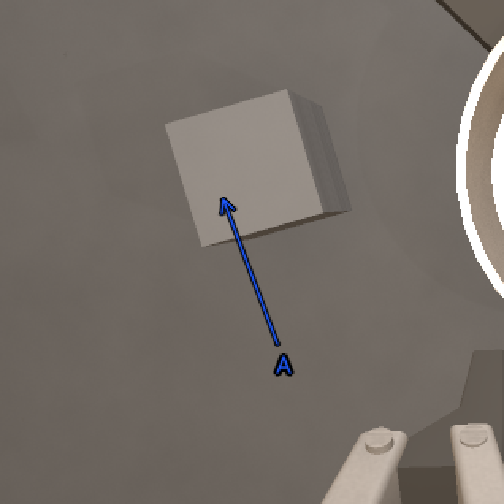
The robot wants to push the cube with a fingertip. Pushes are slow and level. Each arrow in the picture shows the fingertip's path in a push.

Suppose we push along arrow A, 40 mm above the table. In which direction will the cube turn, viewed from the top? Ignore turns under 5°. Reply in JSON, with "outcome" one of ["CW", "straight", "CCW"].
{"outcome": "CW"}
